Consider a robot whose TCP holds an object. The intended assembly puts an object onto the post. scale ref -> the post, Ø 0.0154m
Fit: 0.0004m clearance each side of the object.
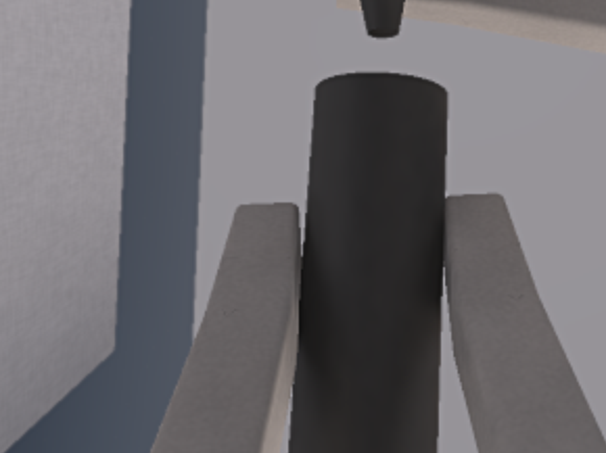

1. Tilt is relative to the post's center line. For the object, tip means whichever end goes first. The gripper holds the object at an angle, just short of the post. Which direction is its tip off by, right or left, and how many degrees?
Right, 3.7 degrees
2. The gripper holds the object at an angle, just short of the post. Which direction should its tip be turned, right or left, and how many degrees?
Left, 3.7 degrees
